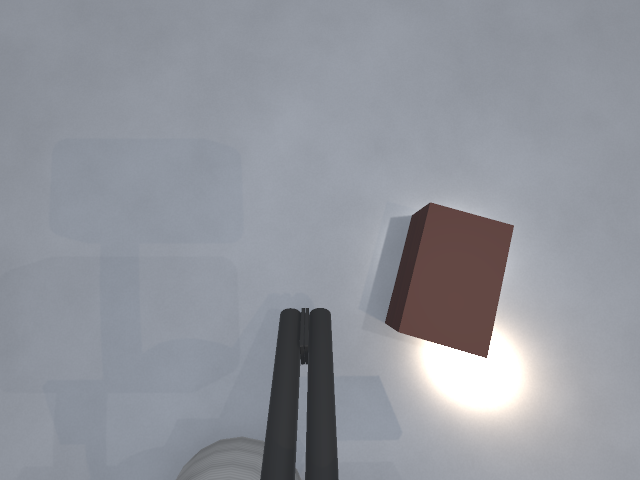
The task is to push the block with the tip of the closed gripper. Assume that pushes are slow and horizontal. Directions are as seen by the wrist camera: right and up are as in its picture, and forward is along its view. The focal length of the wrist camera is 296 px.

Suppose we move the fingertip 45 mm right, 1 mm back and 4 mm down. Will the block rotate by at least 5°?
Yes.

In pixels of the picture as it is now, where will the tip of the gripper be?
(423, 328)

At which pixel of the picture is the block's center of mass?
(444, 277)

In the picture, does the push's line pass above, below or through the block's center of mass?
Below it
